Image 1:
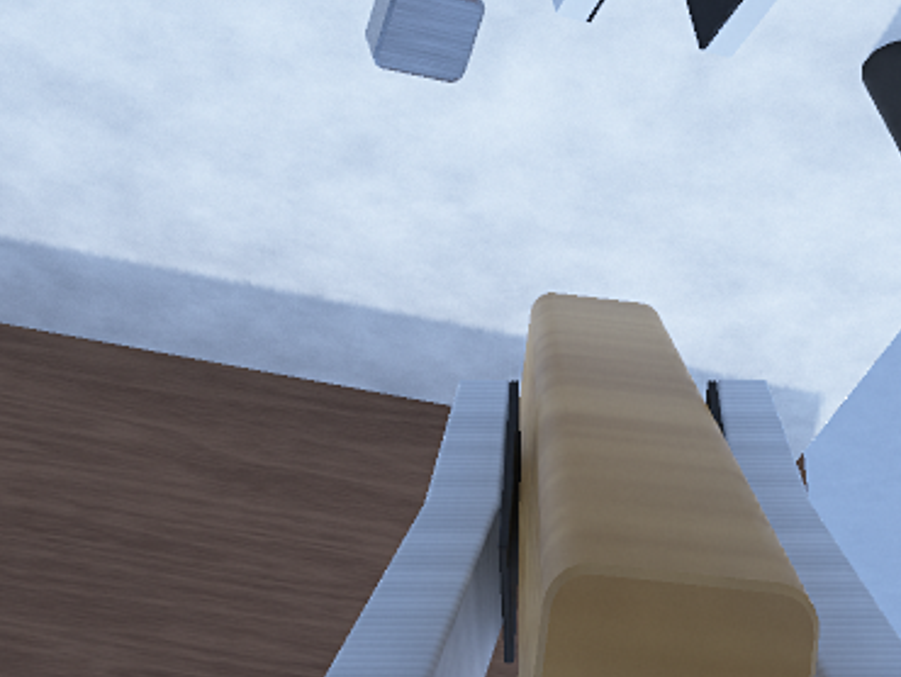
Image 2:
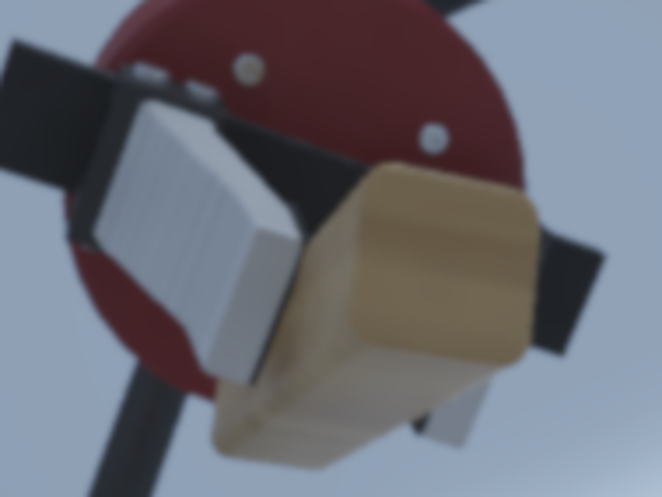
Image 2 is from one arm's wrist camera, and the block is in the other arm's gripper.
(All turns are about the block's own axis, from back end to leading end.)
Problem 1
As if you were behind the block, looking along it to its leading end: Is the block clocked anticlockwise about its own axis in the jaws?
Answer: no
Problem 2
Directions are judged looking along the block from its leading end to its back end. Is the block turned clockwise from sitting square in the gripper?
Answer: no
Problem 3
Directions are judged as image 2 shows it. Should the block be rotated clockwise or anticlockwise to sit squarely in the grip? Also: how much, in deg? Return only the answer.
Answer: clockwise, 7°
